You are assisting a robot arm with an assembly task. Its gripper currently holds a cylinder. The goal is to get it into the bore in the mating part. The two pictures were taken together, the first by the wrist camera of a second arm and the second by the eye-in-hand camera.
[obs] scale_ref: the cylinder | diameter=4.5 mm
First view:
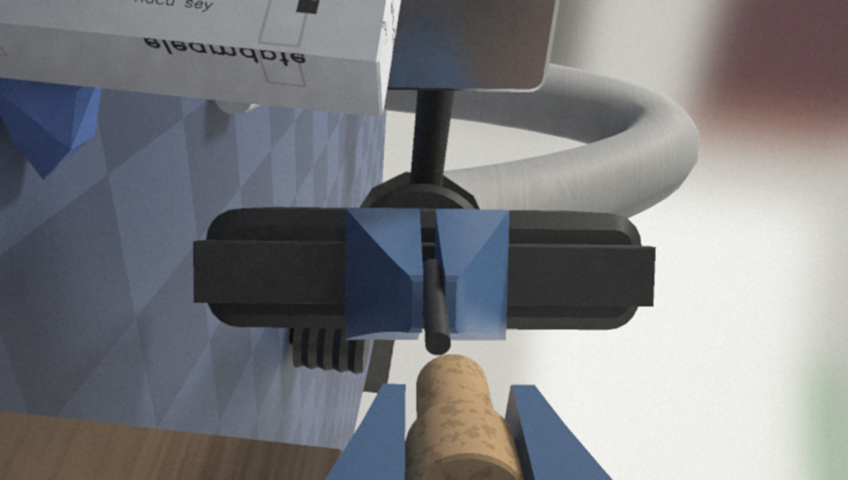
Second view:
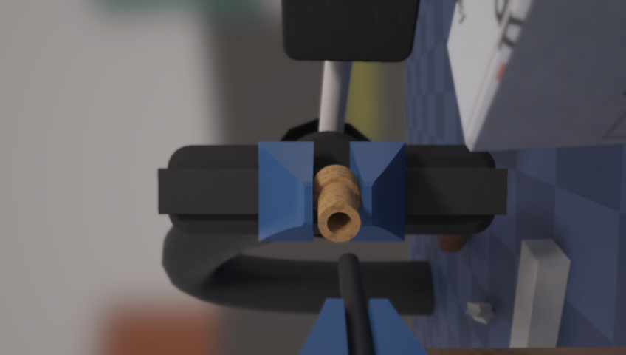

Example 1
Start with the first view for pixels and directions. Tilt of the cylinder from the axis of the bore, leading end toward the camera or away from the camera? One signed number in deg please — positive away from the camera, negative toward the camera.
2.1

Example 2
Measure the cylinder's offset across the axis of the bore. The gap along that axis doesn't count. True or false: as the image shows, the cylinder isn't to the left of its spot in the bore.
False

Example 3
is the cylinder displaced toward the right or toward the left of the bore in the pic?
toward the left

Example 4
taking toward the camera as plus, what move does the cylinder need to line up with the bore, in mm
+1.2 mm

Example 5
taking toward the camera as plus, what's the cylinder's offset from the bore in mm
-1.2 mm

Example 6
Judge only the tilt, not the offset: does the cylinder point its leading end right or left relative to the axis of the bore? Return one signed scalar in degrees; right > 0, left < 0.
-0.3
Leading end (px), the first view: (438, 344)
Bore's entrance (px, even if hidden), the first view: (451, 385)
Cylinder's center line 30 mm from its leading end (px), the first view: (432, 274)
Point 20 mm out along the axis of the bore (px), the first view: (443, 324)
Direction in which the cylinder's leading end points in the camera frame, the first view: [0.02, 0.34, -0.94]
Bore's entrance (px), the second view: (339, 223)
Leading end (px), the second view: (348, 262)
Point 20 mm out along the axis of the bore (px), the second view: (344, 269)
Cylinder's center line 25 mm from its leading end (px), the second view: (359, 343)
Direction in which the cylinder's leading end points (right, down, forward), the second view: [0.01, -0.33, 0.95]
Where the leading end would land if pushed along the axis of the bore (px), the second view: (344, 228)
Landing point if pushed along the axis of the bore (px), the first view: (442, 393)

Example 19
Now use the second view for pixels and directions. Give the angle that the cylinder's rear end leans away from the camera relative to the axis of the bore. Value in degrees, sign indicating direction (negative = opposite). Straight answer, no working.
-2.1
